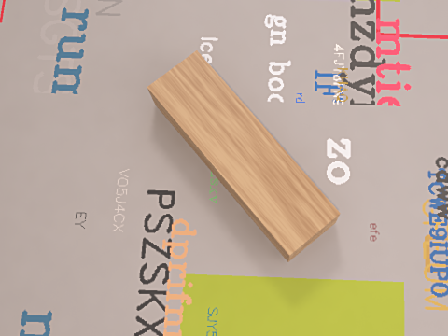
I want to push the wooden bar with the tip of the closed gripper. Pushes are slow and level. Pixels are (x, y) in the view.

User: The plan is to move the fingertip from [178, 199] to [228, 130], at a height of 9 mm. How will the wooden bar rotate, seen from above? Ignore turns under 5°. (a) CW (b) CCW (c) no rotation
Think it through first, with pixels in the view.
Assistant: In the view, it goes mostly up.
The center of mass is at [242, 155].
The push's line passes left of the center of mass.
Pushing up, left of the center of mass, turns it clockwise.
Answer: a
